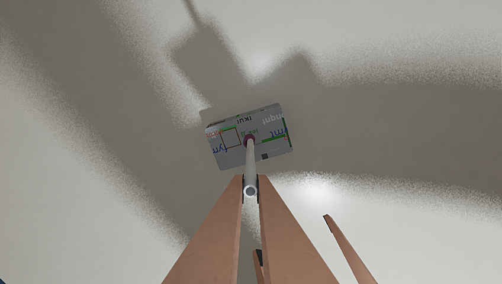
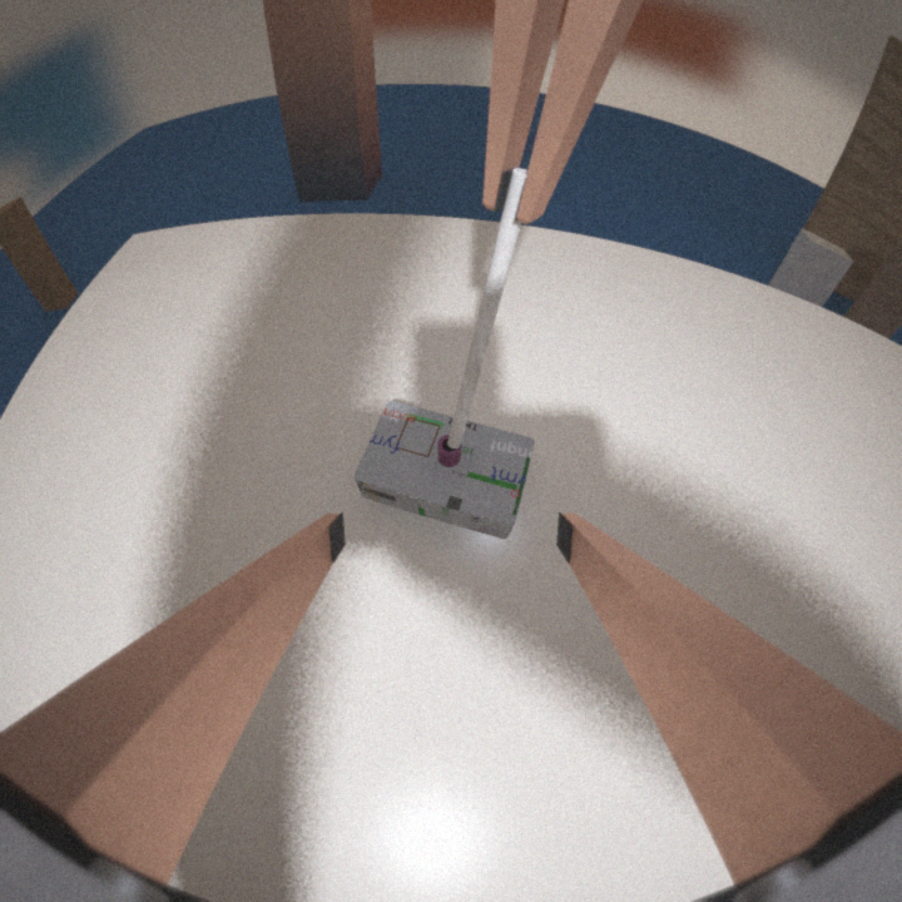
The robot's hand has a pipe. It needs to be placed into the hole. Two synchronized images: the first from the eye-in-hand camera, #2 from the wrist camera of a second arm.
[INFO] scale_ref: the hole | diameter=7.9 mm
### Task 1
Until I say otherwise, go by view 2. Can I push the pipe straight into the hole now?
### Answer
Not yet. Tilt the pipe's tail end 7° left and 6° toward the camera, pivoting on its tip. Shift the pipe 2.3 mm left and 0.6 mm toward the camera. Then slide it straight in.
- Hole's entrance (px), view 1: [248, 142]
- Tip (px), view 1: [250, 141]
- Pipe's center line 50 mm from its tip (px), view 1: [250, 151]
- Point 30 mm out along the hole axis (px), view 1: [247, 153]
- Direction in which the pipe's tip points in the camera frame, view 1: [0.00, -0.16, 0.99]
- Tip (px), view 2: [454, 443]
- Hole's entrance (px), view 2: [449, 444]
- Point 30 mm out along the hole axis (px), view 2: [450, 411]
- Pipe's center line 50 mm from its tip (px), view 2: [471, 375]
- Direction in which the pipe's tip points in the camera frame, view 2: [-0.14, 0.57, 0.81]
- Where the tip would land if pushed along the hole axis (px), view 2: [454, 443]
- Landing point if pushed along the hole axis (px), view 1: [250, 141]
